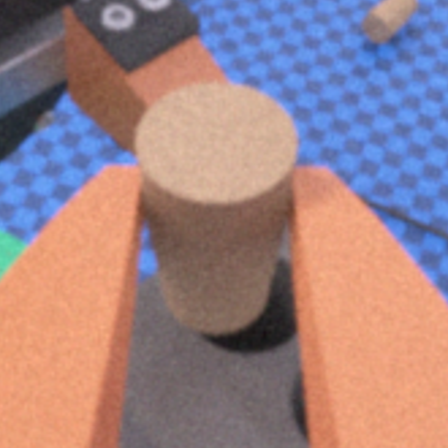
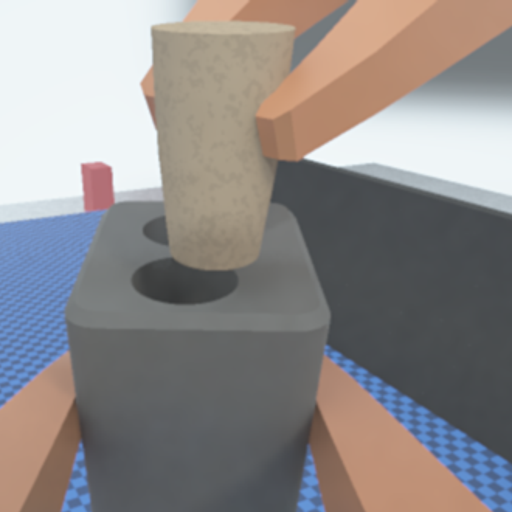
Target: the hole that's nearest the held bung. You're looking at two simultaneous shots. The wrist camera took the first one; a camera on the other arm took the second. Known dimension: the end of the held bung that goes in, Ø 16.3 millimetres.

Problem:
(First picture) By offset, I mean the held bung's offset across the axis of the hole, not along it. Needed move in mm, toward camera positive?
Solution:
-2.1 mm

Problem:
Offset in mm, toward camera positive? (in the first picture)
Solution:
2.1 mm

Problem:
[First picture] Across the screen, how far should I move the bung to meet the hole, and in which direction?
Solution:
4.1 mm to the right

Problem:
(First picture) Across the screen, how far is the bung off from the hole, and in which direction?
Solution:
4.1 mm to the left

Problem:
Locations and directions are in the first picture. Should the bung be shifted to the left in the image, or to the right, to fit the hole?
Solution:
It should be shifted to the right.
